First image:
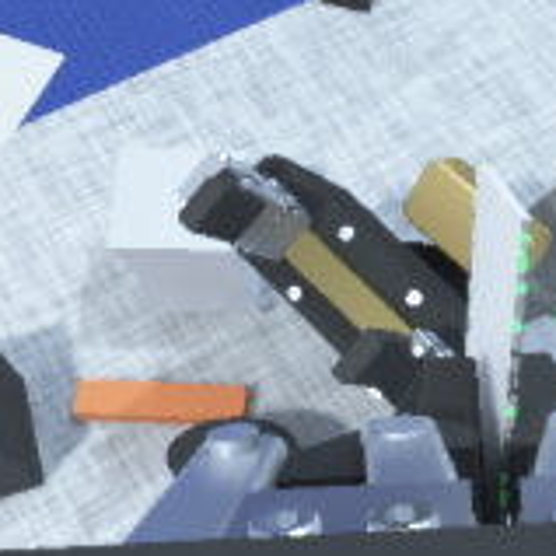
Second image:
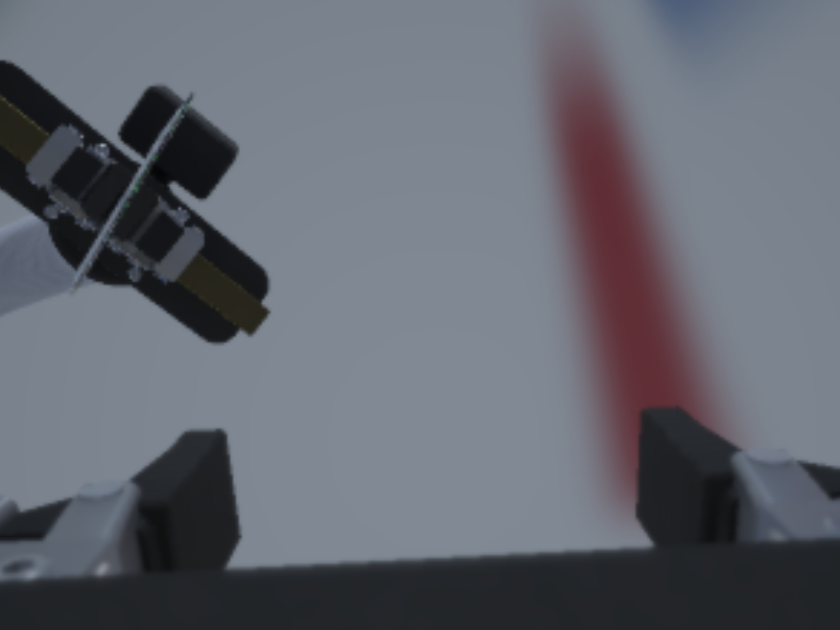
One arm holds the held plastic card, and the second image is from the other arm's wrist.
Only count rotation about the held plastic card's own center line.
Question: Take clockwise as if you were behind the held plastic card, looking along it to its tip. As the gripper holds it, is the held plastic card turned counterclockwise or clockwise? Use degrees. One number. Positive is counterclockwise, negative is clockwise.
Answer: -7

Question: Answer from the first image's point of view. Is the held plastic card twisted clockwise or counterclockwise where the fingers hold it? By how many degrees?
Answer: Clockwise, 7 deg

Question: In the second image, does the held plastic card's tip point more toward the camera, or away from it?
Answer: Toward
